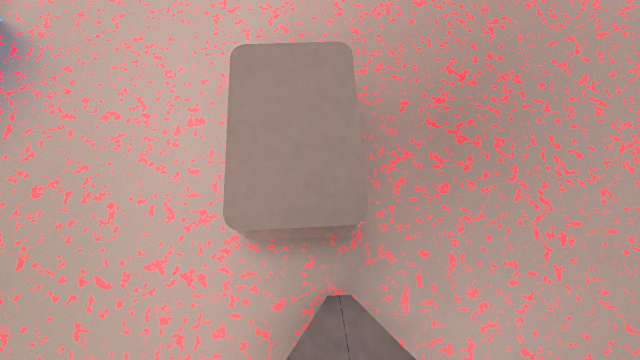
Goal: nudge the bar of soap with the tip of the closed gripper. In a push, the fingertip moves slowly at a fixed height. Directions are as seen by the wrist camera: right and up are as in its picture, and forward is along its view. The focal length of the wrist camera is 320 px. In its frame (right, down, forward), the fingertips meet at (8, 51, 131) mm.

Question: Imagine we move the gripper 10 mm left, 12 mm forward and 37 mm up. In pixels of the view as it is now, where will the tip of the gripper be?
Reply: (314, 212)

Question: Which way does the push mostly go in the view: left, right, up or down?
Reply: up

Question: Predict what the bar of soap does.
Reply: It slides along with almost no turn.
